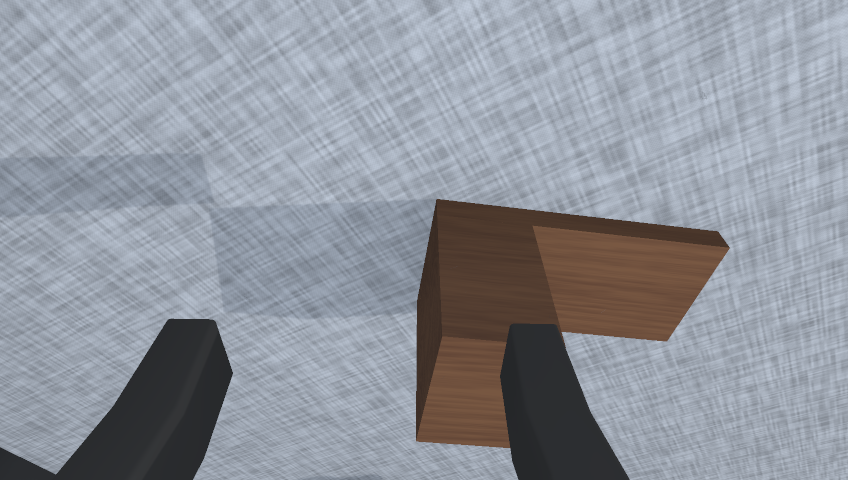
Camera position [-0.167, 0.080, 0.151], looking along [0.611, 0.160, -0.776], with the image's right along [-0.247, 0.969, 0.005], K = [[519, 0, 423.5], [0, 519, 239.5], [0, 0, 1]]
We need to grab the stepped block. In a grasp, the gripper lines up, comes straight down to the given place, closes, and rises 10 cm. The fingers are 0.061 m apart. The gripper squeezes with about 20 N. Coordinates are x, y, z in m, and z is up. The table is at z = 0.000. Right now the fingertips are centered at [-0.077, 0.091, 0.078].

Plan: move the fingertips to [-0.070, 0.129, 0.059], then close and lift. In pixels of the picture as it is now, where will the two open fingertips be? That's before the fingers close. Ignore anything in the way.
[393, 328] and [621, 331]

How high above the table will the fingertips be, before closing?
0.059 m

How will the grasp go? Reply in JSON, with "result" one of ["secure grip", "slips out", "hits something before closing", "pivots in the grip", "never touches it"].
{"result": "secure grip"}

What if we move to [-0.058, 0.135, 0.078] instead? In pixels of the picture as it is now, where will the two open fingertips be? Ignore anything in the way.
[404, 422] and [643, 424]

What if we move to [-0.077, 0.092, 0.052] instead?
[258, 268] and [495, 272]
